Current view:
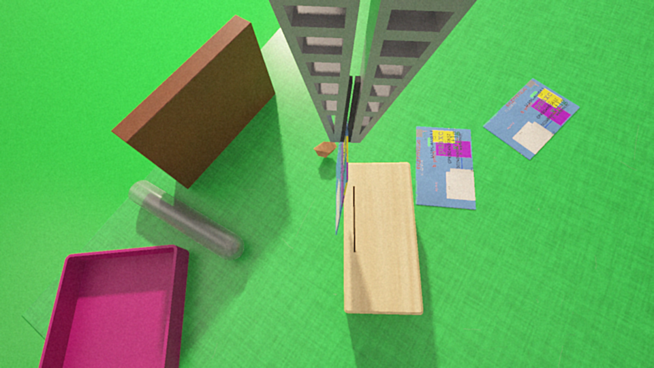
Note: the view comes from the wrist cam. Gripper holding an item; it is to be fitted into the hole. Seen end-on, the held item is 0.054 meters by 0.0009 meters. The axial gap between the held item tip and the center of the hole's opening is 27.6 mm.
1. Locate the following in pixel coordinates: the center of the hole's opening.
[354, 217]
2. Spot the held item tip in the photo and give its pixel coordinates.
[336, 198]
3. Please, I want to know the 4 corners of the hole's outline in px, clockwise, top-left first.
[352, 186], [354, 186], [355, 251], [353, 251]
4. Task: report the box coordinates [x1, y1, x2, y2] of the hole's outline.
[352, 186, 355, 251]
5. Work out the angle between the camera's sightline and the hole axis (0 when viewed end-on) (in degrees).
16.1
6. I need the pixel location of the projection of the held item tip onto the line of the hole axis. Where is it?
[354, 207]
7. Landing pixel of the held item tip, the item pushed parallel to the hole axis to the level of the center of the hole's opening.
[337, 210]
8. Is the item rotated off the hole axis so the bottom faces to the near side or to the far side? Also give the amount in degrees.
3.3 deg to the near side
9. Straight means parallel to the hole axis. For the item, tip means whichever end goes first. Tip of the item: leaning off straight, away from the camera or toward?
Toward
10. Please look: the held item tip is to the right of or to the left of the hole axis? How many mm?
12.8 mm left
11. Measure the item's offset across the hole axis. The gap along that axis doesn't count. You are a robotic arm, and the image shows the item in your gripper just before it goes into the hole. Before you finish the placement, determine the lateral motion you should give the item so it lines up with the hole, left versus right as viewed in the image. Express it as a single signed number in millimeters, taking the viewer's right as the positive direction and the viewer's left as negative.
+12.8 mm
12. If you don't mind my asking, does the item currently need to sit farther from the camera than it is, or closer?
closer
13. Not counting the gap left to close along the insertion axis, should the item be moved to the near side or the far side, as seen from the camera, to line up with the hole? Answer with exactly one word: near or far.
near
